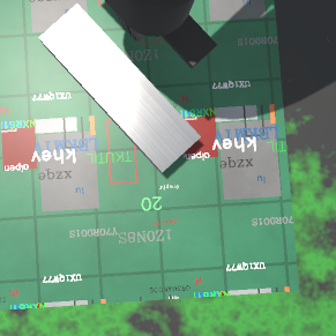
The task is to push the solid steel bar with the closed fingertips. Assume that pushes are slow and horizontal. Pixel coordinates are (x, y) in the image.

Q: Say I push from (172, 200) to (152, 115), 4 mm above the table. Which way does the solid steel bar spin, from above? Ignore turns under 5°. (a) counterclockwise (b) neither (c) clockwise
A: a
